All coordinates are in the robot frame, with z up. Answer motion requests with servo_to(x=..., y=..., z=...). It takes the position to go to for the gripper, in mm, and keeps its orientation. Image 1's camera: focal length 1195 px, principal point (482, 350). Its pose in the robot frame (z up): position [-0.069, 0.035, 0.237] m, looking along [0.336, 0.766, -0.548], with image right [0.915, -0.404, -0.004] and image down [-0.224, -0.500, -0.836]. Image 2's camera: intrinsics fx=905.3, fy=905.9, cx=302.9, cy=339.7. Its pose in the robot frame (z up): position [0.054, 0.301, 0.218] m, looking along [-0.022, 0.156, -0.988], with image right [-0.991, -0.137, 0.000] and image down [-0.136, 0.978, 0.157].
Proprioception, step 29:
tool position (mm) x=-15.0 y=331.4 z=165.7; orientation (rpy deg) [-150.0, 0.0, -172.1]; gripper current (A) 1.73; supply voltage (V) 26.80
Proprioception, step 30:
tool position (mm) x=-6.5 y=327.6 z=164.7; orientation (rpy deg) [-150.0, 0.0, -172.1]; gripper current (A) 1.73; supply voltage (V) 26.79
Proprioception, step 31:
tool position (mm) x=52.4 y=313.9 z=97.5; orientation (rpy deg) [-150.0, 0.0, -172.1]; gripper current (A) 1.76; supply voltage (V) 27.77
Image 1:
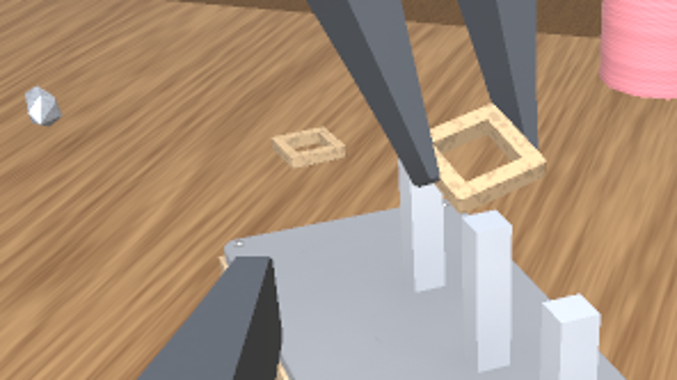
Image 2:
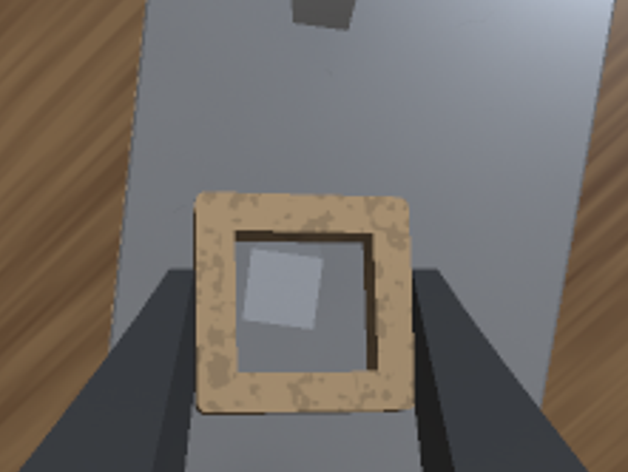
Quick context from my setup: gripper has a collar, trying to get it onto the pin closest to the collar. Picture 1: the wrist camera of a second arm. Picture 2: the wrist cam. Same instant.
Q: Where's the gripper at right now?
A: x=52.4 y=313.9 z=97.5

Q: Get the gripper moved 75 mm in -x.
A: servo_to(x=-22.6, y=313.9, z=97.5)
